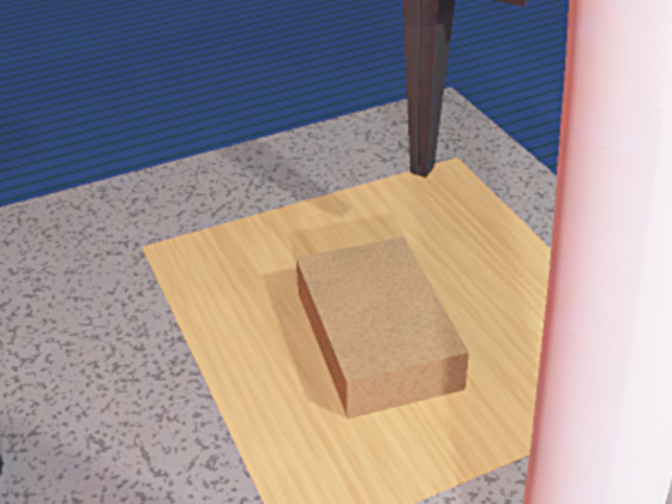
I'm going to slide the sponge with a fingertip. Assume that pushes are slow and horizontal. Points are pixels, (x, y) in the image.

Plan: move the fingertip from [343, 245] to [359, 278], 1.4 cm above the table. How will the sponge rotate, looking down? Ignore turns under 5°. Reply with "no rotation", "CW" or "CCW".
no rotation
